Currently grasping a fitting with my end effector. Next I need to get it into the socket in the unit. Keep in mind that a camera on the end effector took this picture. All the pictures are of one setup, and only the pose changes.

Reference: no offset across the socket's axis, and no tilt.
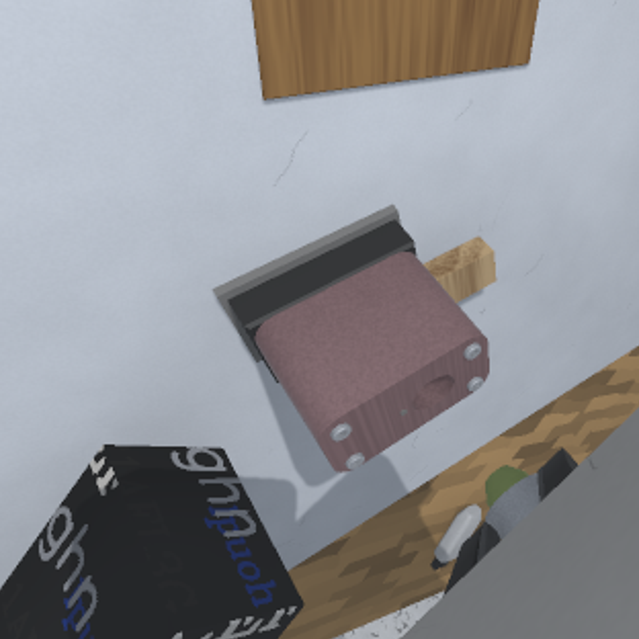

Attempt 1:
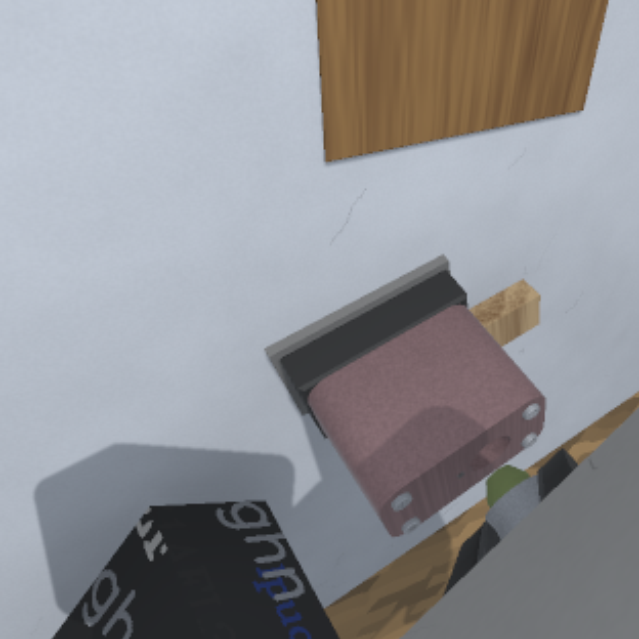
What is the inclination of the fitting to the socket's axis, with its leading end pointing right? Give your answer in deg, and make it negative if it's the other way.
2
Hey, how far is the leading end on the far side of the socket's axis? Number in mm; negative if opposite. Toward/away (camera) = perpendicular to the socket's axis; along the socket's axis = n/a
-5.0
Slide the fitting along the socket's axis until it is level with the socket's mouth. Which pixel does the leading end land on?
(481, 452)

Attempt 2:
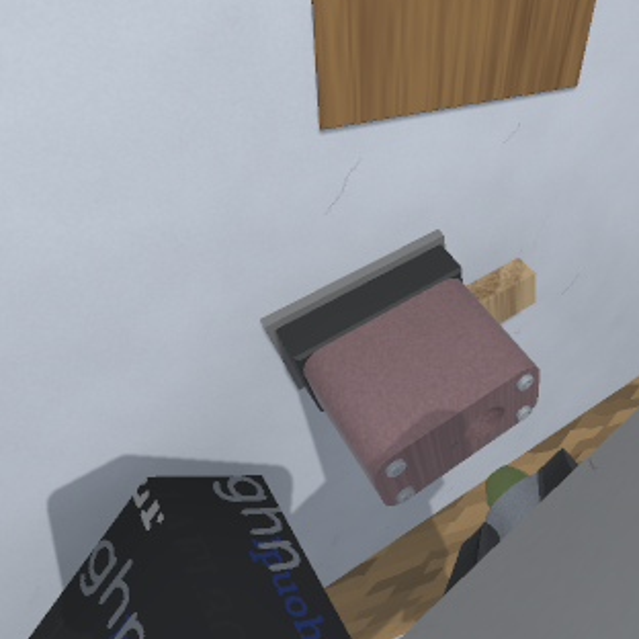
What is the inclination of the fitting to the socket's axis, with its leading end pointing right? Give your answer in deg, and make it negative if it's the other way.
0
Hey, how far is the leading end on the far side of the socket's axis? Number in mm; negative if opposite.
-2.2
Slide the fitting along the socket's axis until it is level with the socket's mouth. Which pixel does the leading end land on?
(466, 435)

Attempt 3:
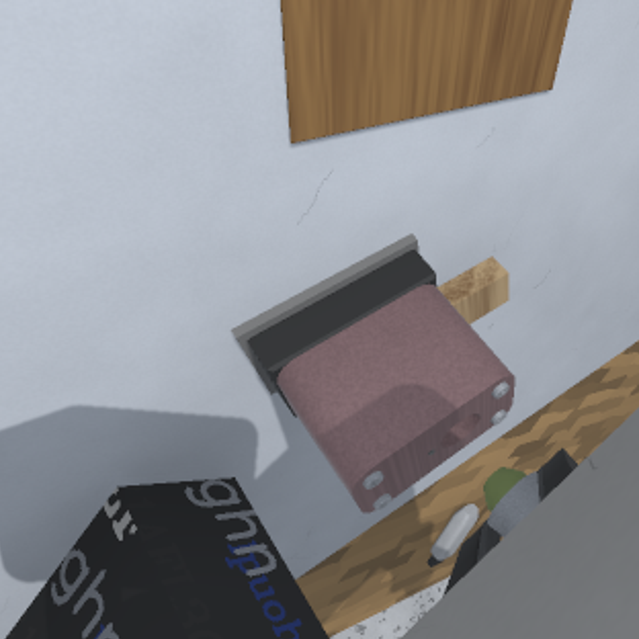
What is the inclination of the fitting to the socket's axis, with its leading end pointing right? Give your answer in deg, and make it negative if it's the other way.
-5
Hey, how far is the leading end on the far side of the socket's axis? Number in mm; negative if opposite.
-5.6
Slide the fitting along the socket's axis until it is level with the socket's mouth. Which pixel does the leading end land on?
(454, 427)

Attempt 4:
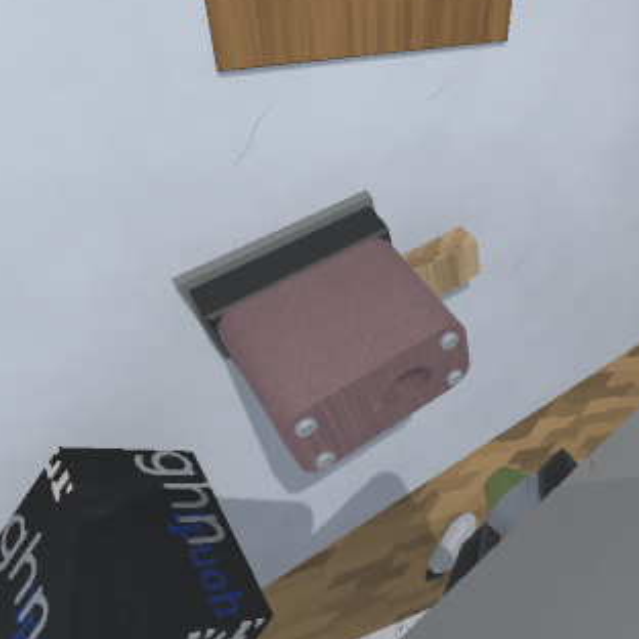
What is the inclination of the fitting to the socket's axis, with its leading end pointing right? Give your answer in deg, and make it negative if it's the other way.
-3
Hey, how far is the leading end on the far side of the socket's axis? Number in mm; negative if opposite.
11.6
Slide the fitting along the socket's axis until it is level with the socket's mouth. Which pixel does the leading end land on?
(431, 395)

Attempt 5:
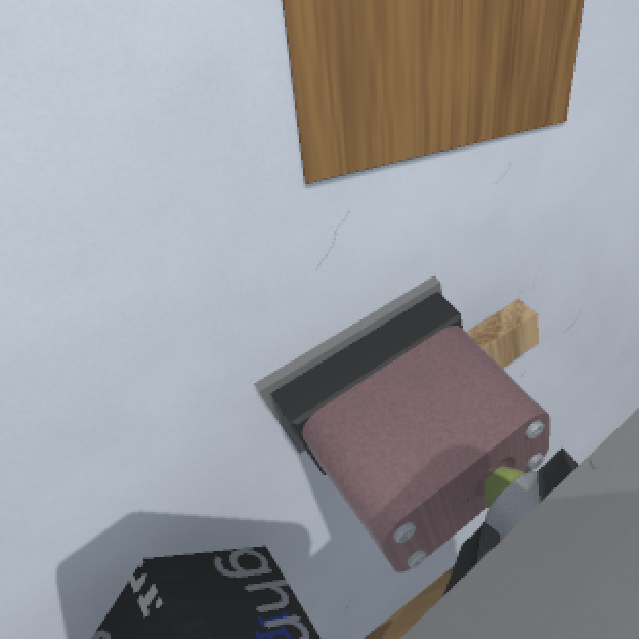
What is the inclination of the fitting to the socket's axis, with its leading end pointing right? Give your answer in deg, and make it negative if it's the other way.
0
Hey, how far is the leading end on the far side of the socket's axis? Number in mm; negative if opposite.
-0.4
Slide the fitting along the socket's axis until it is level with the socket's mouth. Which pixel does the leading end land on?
(494, 476)

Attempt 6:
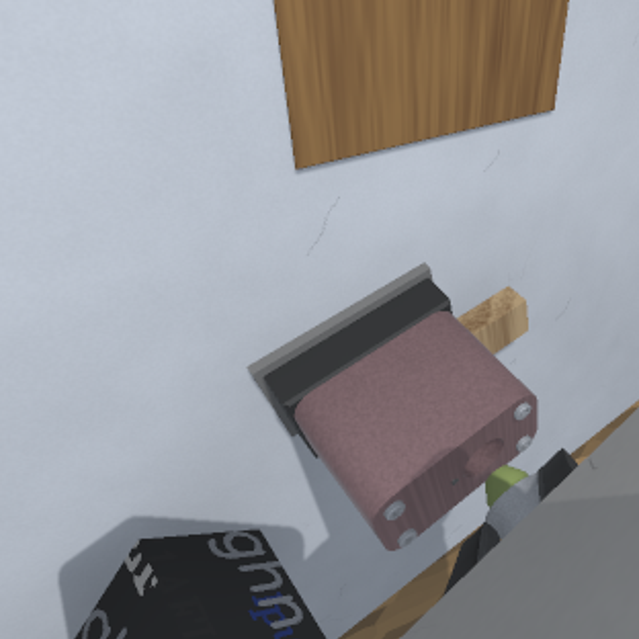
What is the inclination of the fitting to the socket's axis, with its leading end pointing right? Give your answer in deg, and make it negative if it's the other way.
4
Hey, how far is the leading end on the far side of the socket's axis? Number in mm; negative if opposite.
-1.4
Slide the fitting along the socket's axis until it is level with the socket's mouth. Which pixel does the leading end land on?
(481, 457)
